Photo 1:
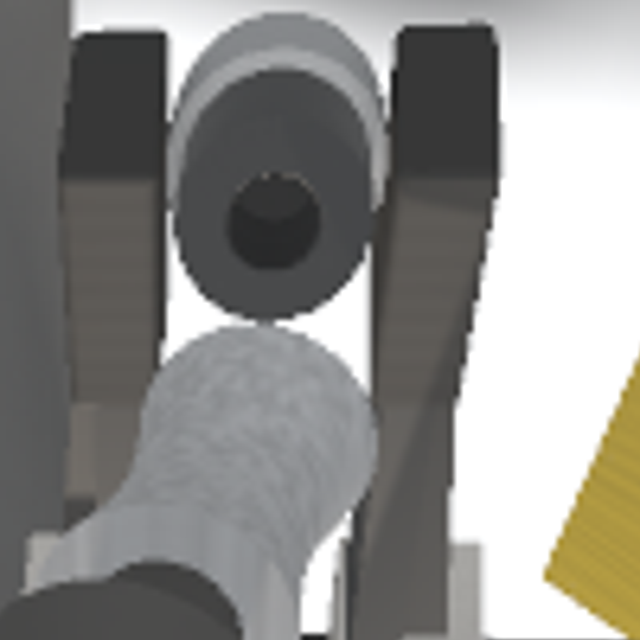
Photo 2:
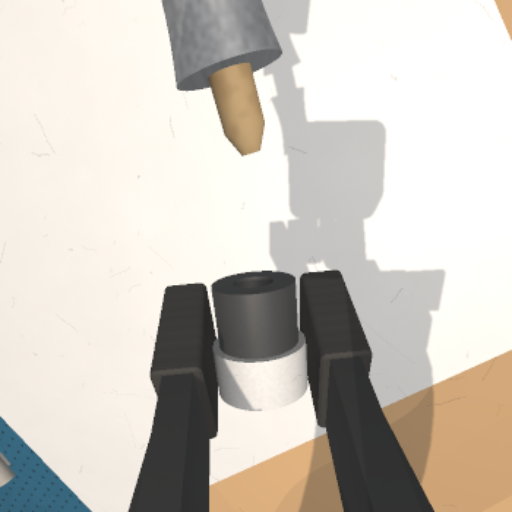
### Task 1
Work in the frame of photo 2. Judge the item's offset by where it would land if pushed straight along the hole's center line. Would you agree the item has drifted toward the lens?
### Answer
Yes
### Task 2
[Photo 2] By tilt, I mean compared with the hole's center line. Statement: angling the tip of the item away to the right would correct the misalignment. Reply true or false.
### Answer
false
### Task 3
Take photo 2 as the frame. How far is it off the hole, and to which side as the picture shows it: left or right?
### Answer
1.8 mm to the right
